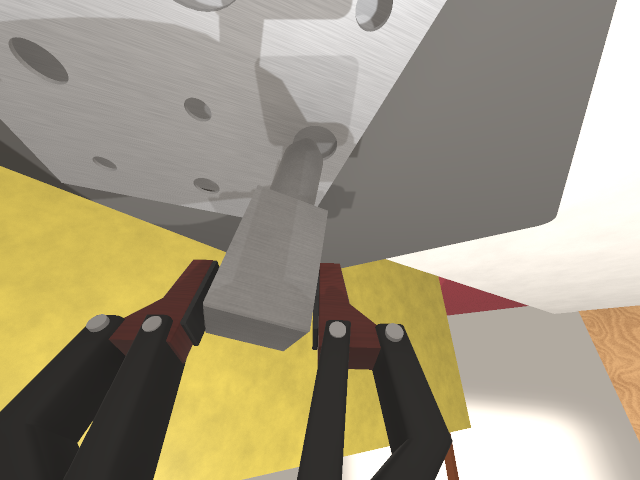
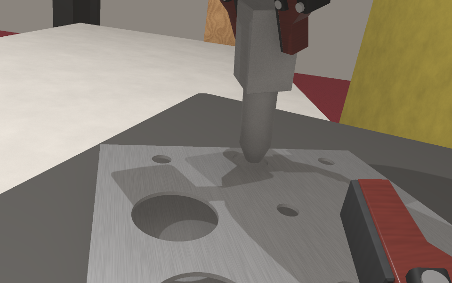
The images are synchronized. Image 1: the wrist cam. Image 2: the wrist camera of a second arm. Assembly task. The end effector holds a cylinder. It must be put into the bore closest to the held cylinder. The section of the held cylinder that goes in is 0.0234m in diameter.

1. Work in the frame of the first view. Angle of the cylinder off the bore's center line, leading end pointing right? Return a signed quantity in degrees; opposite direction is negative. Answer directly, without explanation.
+7
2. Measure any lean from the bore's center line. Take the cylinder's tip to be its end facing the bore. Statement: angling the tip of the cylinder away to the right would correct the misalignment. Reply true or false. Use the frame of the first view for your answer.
false
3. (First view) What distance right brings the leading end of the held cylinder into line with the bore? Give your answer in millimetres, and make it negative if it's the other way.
+5
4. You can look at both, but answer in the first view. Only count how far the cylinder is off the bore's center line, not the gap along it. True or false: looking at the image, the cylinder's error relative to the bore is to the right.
False
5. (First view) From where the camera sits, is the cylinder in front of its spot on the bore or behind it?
in front
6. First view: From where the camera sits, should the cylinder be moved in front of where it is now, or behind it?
behind
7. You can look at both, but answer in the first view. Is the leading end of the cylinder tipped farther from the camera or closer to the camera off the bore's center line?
Farther
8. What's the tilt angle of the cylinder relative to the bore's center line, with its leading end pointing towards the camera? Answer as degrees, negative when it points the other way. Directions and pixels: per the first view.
-12
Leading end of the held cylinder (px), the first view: (307, 148)
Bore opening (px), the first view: (315, 145)
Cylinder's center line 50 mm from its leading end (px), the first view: (290, 202)
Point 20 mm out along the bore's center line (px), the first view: (314, 169)
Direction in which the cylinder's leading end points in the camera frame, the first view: [0.14, -0.77, 0.62]
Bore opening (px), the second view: (250, 160)
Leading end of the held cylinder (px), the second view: (253, 158)
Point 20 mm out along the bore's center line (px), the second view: (254, 136)
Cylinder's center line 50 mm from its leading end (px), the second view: (259, 99)
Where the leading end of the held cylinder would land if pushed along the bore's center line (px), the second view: (252, 163)
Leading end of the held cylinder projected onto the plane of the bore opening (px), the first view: (307, 143)
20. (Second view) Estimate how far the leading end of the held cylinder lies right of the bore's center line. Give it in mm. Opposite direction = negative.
+2
